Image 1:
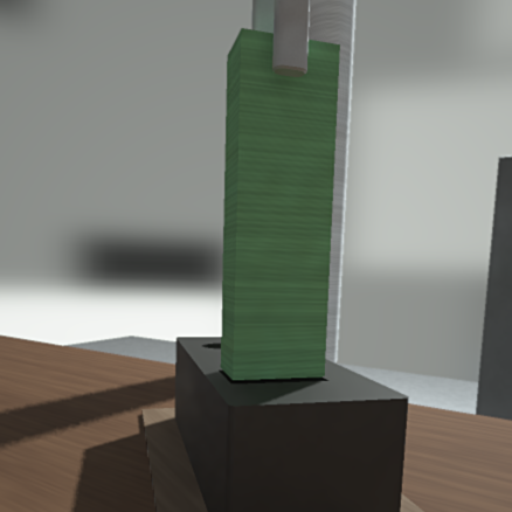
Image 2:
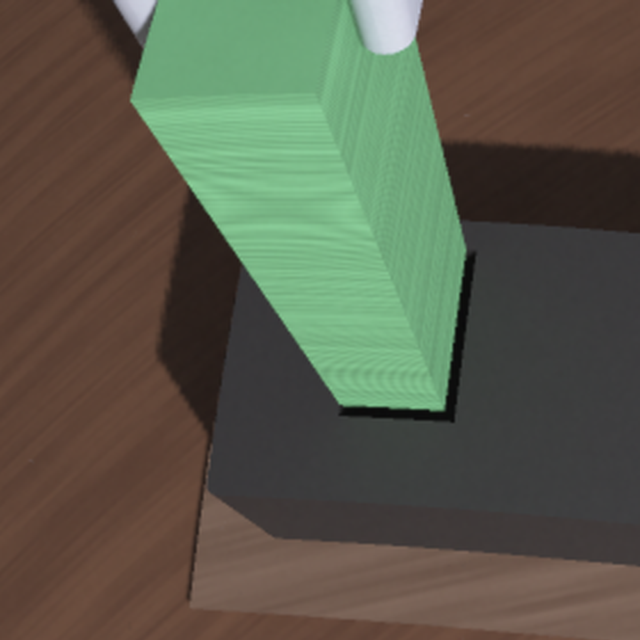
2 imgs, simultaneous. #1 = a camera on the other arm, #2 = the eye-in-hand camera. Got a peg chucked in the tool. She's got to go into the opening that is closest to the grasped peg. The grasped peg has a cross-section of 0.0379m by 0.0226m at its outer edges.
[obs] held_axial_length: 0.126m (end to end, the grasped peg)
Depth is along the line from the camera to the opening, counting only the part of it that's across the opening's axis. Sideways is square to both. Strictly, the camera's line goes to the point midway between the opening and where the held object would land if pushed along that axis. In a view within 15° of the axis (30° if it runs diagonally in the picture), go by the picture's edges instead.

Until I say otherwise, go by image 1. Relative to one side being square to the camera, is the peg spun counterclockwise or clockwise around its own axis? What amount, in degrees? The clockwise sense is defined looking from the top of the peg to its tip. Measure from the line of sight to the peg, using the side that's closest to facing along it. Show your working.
Across its tip, its midline runs from (226, 373) to (313, 370)
Square to the camera, that would run from (225, 370) to (317, 373)
So it's rolled about 19° counterclockwise
Final answer: Counterclockwise, 19°
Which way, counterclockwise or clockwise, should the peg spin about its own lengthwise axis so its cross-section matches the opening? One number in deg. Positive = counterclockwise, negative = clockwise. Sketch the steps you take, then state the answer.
Across its tip, its midline runs from (226, 373) to (313, 370)
Matched to the opening, that would run from (226, 373) to (313, 370)
So it's rolled about 0°
Final answer: 0
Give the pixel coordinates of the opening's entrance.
(271, 375)
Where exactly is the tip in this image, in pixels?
(271, 371)
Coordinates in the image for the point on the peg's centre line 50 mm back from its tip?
(275, 250)
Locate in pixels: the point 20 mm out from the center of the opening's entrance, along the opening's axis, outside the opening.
(273, 327)
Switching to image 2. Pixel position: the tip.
(403, 325)
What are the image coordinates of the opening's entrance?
(407, 331)
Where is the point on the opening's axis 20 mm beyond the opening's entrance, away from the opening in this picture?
(393, 296)
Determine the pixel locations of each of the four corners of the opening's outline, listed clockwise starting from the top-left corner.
(364, 245), (476, 250), (454, 422), (338, 416)
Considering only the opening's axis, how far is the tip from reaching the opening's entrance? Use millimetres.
1.6 mm
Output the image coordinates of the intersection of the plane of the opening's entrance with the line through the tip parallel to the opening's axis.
(404, 327)
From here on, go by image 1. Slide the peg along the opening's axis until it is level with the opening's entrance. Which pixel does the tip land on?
(270, 375)
